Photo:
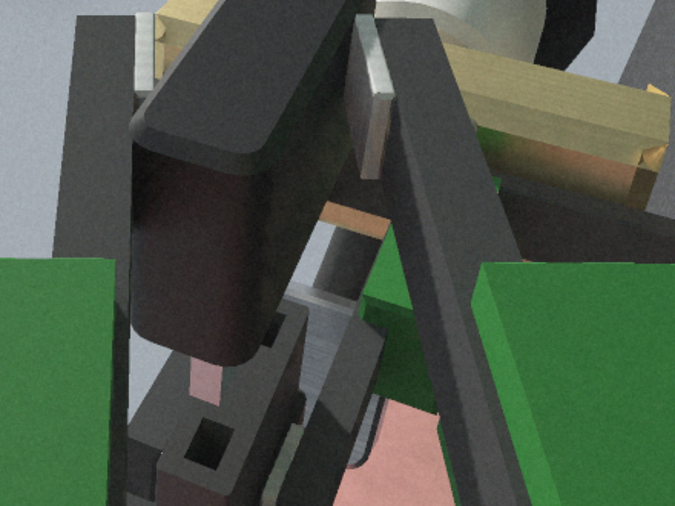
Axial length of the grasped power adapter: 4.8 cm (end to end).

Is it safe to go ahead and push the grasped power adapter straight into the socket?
Yes. It's lined up and straight, so slide it straight in.
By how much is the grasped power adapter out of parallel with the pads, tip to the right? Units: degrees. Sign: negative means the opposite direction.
0
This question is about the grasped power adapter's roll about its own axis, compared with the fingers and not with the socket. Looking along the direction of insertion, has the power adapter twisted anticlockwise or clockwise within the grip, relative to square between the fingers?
clockwise
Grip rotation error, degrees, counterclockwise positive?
-24°
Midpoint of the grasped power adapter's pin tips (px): (243, 322)
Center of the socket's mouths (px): (238, 381)
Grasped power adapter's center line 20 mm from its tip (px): (253, 214)
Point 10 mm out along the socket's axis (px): (242, 334)
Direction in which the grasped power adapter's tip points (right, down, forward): [-0.01, 0.80, 0.59]
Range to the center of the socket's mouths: 16.0 cm
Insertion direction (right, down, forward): [-0.01, 0.81, 0.59]
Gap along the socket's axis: 1.3 cm
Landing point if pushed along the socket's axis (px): (238, 381)
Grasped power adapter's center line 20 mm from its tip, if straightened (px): (252, 213)
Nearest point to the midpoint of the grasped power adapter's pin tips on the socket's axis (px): (243, 322)
